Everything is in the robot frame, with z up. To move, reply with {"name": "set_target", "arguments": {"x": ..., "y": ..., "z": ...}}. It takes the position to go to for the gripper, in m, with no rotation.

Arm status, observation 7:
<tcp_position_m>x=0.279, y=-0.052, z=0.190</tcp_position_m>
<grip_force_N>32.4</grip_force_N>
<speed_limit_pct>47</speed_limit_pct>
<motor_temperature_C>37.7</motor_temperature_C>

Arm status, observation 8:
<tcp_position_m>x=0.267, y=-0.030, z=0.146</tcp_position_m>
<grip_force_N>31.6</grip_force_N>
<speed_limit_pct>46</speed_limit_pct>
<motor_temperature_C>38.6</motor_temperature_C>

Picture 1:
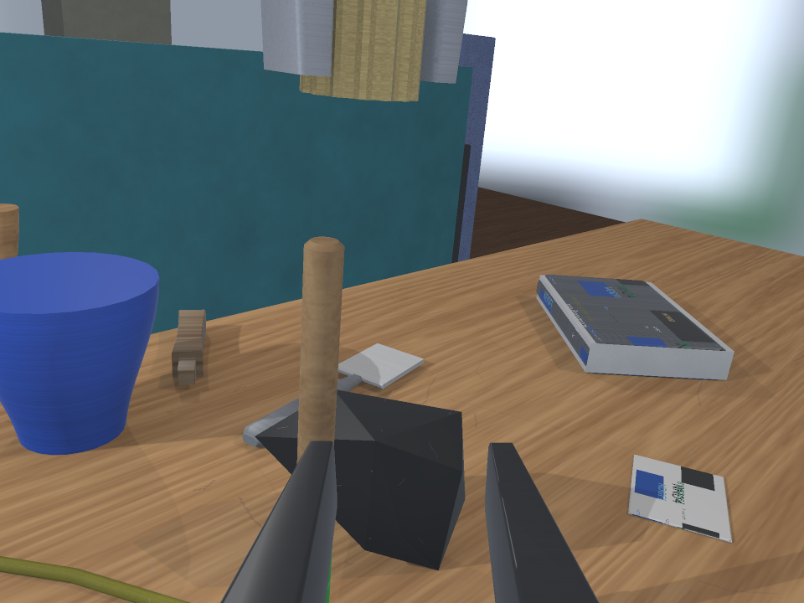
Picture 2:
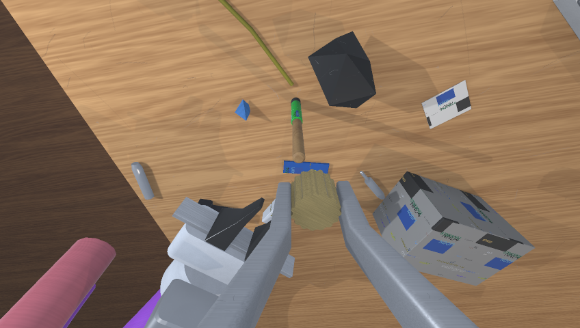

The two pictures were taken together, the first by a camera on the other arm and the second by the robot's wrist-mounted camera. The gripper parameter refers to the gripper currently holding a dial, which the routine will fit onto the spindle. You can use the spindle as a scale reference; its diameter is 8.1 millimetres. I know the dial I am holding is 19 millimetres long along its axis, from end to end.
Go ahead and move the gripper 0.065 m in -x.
{"name": "set_target", "arguments": {"x": 0.202, "y": -0.030, "z": 0.146}}
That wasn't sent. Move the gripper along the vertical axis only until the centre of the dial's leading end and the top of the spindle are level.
{"name": "set_target", "arguments": {"x": 0.267, "y": -0.030, "z": 0.118}}
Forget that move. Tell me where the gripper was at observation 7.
x=0.279, y=-0.052, z=0.190
